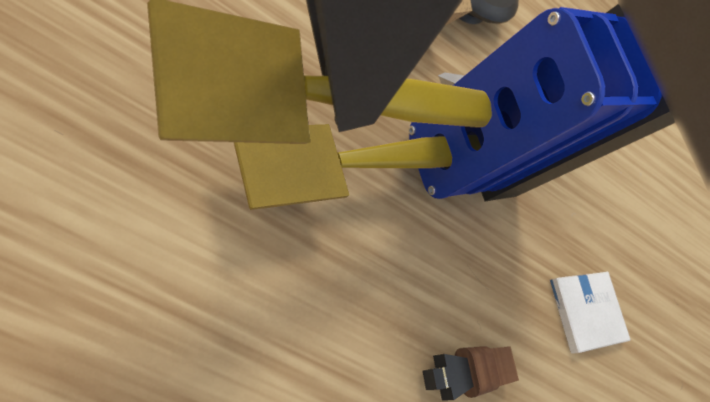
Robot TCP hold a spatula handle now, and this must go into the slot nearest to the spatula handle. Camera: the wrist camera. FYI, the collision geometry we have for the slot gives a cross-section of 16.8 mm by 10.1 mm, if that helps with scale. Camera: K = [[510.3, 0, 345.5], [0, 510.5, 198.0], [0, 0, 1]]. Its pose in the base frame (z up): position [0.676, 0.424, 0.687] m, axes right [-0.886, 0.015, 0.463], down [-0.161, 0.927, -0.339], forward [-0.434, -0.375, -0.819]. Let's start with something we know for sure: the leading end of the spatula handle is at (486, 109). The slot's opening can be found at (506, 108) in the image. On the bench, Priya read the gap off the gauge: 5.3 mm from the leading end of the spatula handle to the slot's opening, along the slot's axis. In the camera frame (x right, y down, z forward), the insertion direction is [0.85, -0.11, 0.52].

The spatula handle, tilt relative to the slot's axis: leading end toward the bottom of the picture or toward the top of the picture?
Down
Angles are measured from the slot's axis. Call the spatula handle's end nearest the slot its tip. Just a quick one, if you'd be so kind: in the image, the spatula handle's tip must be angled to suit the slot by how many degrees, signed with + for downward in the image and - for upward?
-4.7°
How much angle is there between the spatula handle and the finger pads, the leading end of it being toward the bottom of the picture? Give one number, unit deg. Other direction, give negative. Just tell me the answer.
-0.7
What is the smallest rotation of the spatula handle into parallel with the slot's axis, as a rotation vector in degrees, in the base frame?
[-3, 11, -1]
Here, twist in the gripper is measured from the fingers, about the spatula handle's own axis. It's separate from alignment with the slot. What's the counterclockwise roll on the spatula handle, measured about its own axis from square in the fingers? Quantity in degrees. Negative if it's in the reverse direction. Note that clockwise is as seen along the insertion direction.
-16.2
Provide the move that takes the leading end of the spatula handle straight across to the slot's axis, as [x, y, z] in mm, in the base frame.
[-0.6, 2.0, 4.9]
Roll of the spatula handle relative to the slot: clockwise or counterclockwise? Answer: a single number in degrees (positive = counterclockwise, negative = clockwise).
-15.8
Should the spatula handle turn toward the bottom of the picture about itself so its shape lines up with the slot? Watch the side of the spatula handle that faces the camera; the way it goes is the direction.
No
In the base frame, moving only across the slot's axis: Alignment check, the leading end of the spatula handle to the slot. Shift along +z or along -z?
+z
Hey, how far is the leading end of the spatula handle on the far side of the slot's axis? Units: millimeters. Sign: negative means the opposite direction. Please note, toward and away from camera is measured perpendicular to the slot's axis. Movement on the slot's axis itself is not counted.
5.3
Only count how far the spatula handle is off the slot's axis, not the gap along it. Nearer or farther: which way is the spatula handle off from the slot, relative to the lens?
Farther
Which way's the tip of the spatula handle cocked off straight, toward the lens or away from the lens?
Away
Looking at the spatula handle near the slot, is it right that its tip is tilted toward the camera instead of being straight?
No
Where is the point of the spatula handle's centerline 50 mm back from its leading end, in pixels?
(399, 99)
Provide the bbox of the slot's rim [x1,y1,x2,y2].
[493, 86, 520, 129]
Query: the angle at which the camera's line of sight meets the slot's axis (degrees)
40.5°
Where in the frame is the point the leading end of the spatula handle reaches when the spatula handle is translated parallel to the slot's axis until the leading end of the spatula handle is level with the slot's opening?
(495, 109)
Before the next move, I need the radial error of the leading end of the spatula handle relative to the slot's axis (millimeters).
5.3 mm
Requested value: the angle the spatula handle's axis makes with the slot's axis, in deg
11.5°
